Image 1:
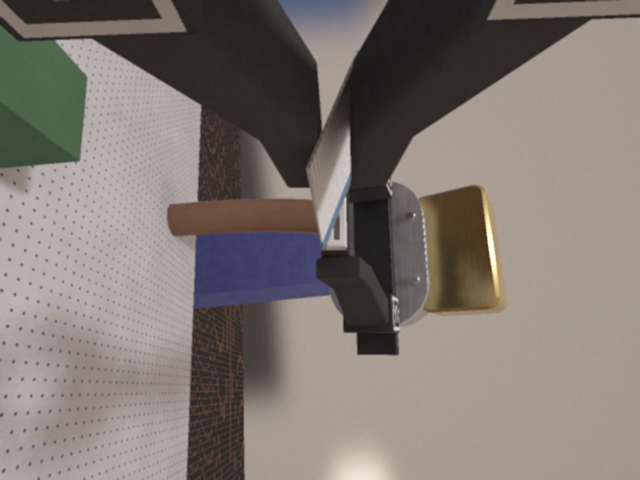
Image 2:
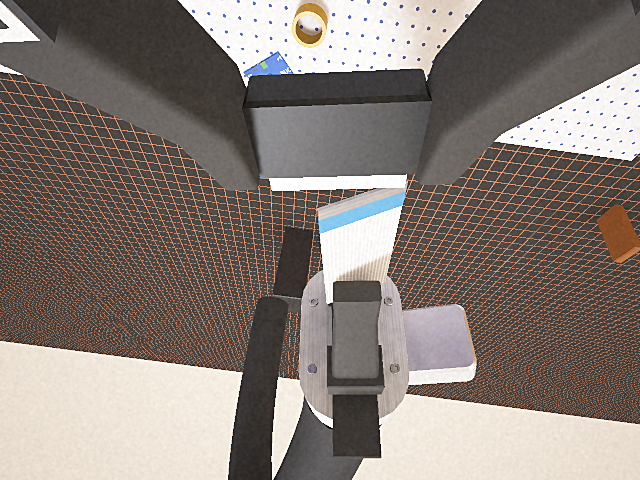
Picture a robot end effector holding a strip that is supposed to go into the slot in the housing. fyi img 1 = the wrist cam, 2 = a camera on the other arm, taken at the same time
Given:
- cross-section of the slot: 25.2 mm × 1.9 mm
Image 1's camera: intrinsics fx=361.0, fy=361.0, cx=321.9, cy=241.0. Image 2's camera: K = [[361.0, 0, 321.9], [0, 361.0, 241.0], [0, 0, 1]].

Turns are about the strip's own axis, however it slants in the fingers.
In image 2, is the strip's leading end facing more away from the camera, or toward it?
toward

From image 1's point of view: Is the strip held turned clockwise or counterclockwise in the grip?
clockwise
